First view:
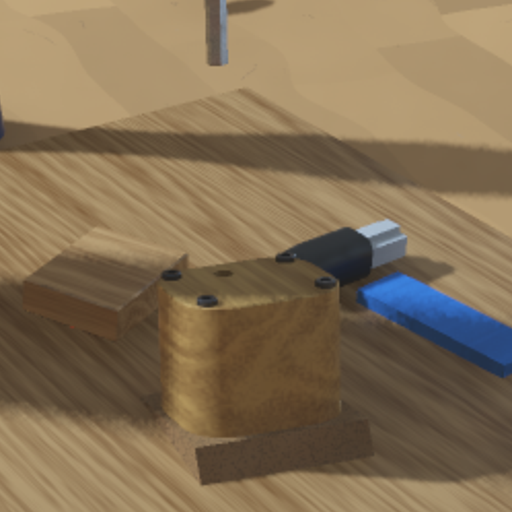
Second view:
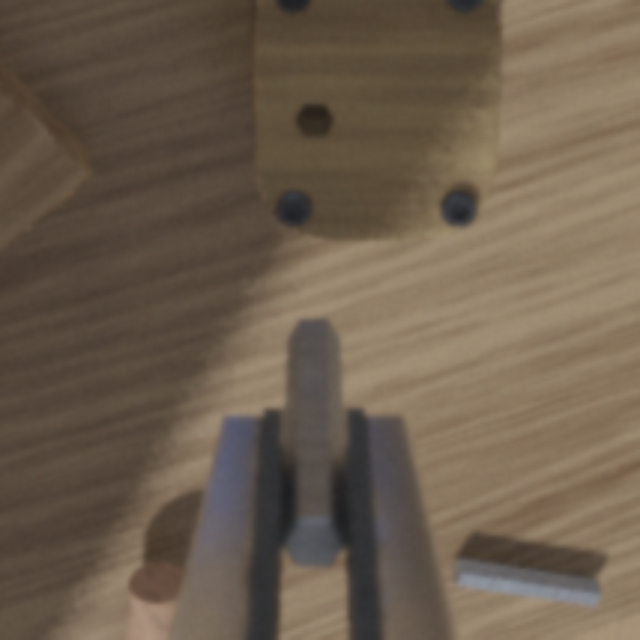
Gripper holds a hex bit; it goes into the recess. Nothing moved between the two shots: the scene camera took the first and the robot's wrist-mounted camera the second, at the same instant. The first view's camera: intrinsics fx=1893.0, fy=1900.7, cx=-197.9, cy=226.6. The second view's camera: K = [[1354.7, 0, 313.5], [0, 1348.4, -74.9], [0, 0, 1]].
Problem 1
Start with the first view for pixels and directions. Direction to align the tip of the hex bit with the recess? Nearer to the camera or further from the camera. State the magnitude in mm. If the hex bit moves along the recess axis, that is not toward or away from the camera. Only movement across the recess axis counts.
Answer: 0.0 mm
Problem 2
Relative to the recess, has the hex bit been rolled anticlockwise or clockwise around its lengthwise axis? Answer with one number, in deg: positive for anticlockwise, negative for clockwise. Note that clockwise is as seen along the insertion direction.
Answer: 0
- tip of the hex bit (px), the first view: (217, 64)
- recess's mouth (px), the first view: (223, 273)
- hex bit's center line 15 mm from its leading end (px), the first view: (215, 6)
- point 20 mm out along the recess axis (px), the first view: (221, 200)
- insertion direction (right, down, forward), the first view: [0.09, 0.96, 0.28]
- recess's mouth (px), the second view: (314, 120)
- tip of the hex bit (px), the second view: (314, 336)
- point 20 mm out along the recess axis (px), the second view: (314, 181)
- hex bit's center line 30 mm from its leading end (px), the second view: (314, 542)
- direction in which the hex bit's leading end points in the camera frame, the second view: [0.00, -0.25, 0.97]
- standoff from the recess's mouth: 56.1 mm
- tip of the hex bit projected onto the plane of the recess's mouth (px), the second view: (314, 120)
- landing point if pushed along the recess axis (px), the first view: (223, 273)
